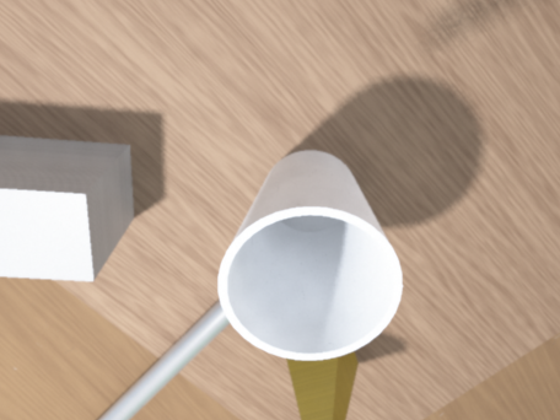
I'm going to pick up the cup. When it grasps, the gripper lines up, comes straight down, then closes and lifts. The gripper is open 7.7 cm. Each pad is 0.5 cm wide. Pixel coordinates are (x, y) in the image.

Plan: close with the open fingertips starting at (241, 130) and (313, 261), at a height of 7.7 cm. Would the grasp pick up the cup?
Yes
